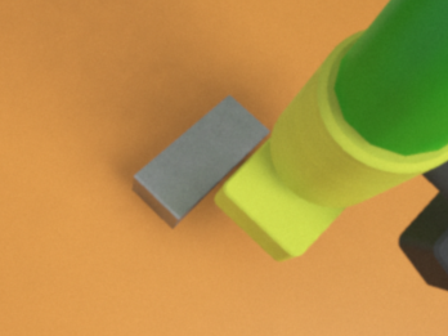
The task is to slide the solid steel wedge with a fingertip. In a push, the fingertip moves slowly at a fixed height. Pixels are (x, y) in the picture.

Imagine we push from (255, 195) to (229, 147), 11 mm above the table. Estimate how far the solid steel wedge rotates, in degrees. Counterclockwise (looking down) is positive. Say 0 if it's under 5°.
20
